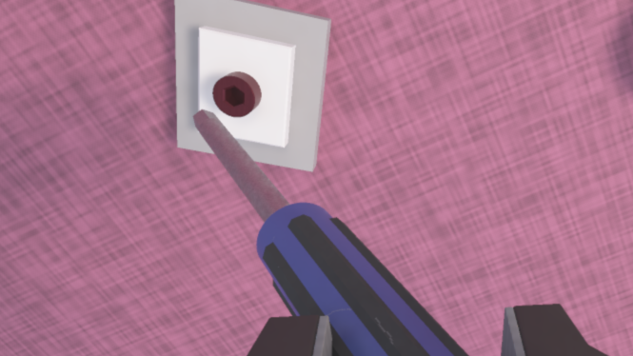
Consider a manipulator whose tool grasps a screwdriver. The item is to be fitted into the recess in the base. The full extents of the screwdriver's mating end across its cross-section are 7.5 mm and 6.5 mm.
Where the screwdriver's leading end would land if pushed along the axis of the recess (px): (240, 93)
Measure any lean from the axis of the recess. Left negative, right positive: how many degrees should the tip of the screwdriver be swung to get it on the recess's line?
32°
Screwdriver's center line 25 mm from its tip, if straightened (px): (172, 141)
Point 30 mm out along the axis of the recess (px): (206, 116)
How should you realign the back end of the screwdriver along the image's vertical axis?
Tilt it up
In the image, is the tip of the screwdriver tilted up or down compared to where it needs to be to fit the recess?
up
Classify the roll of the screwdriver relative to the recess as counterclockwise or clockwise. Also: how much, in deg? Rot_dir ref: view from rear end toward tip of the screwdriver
12° counterclockwise
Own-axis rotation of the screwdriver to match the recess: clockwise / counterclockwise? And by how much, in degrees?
12° clockwise
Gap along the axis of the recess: 39.3 mm
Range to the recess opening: 23.6 cm
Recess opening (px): (233, 97)
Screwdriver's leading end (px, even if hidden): (204, 119)
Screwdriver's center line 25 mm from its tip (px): (225, 146)
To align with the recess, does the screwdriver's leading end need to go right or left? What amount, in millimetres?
2.9 mm left
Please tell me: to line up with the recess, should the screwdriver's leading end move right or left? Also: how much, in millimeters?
2.9 mm left
